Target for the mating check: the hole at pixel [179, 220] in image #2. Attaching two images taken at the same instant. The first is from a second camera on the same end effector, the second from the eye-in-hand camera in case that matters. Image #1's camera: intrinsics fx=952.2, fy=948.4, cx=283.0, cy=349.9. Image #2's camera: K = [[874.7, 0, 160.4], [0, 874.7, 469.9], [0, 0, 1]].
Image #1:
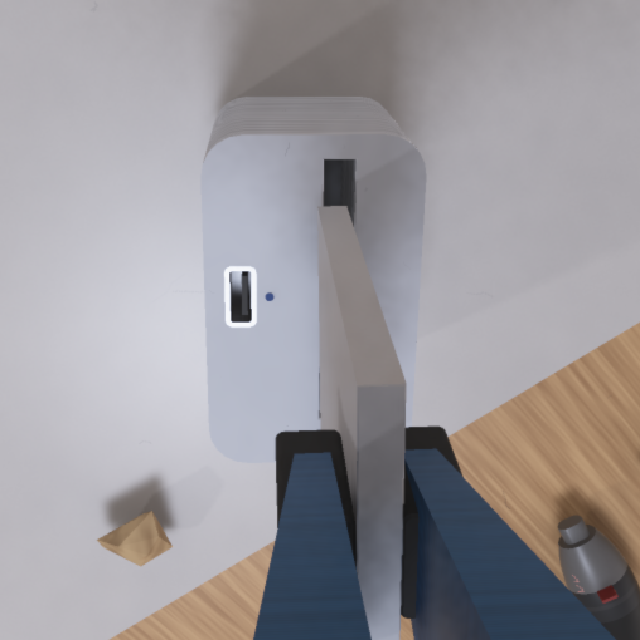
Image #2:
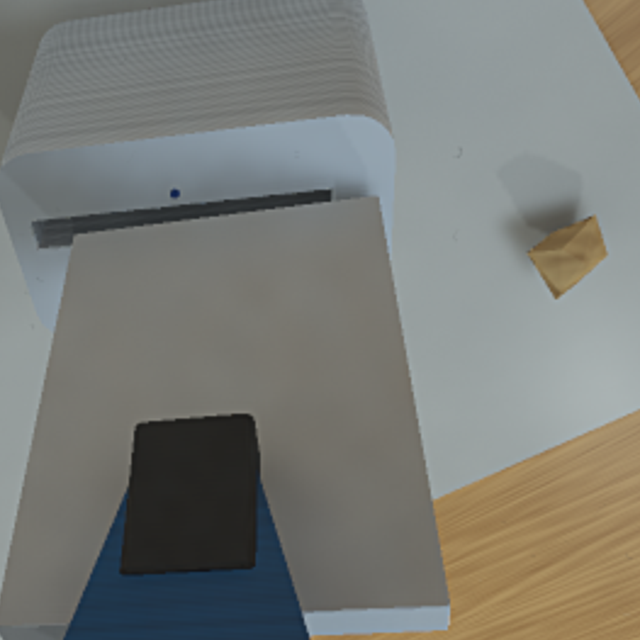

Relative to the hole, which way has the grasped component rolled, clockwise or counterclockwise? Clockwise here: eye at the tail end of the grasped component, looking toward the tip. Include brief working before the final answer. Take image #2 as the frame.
Across its tip, its midline runs from [78, 246] to [378, 208]
Matched to the hole, that would run from [77, 243] to [378, 212]
So it's rolled about 2° counterclockwise
So: counterclockwise
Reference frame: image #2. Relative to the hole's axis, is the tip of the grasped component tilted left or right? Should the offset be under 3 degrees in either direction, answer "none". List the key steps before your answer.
Tip at [223, 228]
50 mm back along its center line: [219, 402]
If it were straight, that would be at [219, 402]
The difference has a component of 0.0 px right
At about 5.92 px/mm, that's 0.0 / 5.92 = 0.0 mm
Its tail end leans asin(0.0 / 50) = 0° that way
So: none
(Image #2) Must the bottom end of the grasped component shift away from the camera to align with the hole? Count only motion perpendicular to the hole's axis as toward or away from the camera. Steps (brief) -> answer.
Image #2: tip at [223, 228], hole at [179, 220]
Image #1: tip at [332, 337], hole at [336, 296]
Let g be the gap along the axis, d the offset away from image #2's camera, and s the offset to the right in image #2
s ≈ 9.2 mm
In image #2 it looks 0.7 mm out along the axis: 0.56 g + 0.82 d - 0.04 s = 0.7
In image #1 it looks -2.9 mm across the axis (right is positive): -0.92 d - 0.38 s = -2.9
Solving: g = 2.9 mm, d = -0.6 mm
So: yes
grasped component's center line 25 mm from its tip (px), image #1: [341, 382]
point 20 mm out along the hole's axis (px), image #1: [343, 327]
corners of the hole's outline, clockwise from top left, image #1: [324, 159], [356, 159], [348, 418], [319, 418]
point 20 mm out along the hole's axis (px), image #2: [174, 281]
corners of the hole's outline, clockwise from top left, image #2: [30, 222], [332, 189], [332, 219], [39, 249]
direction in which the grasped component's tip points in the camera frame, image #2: [0.06, -0.77, 0.64]
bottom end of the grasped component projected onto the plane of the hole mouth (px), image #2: [223, 220]
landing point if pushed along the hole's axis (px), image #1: [332, 333]
